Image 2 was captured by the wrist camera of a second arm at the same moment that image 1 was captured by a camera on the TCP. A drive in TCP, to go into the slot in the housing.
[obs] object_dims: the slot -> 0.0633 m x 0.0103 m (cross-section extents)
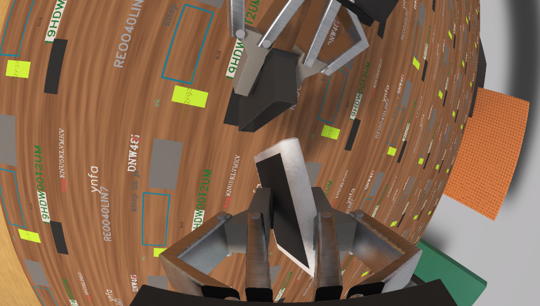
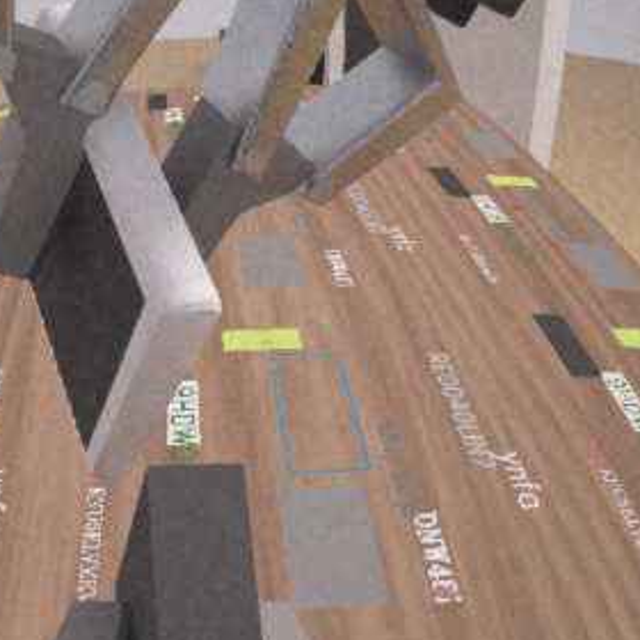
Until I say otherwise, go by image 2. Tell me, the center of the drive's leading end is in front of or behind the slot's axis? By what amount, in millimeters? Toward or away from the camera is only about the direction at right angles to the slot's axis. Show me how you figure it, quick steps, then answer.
Image 2: leading end at [146, 411], slot at [164, 536]
Image 1: leading end at [271, 148], slot at [262, 119]
Let g be the gap along the axis, d the offset away from image 2's camera, and s the offset to the right in image 2
s ≈ -1.4 mm
In image 2 it looks 20.8 mm out along the axis: 0.96 g - 0.28 d = 20.8
In image 1 it looks 16.4 mm out along the axis: 0.95 g + 0.26 d - 0.14 s = 16.4
Solving: g = 19.3 mm, d = -8.2 mm
So: In front, 8.2 mm
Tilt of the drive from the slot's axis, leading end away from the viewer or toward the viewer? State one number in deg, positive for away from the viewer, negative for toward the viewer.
3
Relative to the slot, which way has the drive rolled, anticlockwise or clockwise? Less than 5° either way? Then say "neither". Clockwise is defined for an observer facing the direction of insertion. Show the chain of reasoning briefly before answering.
Across its leading end, its midline runs from [125, 415] to [168, 406]
Matched to the slot, that would run from [124, 417] to [168, 405]
So it's rolled about 7° anticlockwise
So: Anticlockwise
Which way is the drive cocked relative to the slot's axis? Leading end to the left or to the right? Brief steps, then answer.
Leading end at [146, 411]
30 mm back along its center line: [93, 266]
If it were straight, that would be at [135, 263]
The difference has a component of 41.6 px to the left
At about 5.48 px/mm, that's 41.6 / 5.48 = 7.6 mm
Its back end leans asin(7.6 / 30) = 15° that way, so its leading end points to the right
So: Right
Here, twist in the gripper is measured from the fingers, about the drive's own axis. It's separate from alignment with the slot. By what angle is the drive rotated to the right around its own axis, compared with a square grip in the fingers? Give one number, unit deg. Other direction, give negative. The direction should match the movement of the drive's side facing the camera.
-20
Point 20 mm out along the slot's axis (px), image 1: [262, 151]
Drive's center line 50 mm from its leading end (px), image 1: [292, 231]
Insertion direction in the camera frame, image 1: [-0.01, -0.99, 0.15]
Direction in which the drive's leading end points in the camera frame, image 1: [-0.25, -0.97, 0.06]
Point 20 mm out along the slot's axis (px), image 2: [156, 426]
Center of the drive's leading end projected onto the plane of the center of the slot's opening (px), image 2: [155, 522]
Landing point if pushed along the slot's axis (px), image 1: [270, 116]
